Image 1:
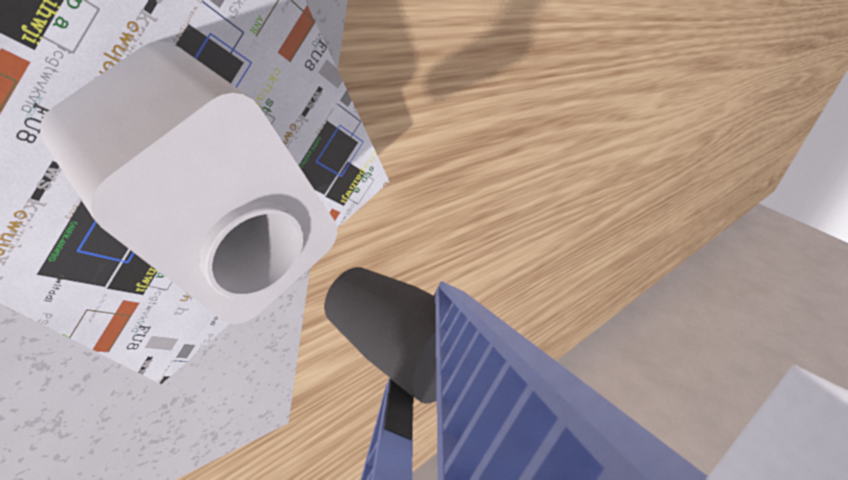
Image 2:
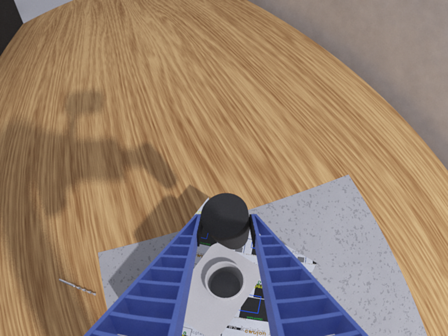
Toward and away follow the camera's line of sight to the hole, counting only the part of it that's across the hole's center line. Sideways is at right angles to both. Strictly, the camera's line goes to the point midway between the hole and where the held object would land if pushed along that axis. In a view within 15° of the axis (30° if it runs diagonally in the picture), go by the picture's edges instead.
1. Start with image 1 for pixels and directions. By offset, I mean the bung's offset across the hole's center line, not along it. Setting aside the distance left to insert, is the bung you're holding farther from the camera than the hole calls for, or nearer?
Farther
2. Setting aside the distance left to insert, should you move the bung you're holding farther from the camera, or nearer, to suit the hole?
Nearer
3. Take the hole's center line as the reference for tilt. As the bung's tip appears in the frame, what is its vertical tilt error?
Tip tilted down
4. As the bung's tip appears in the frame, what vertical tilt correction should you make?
Tip tilted up
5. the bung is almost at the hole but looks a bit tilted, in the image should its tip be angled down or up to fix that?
its tip should be angled up.
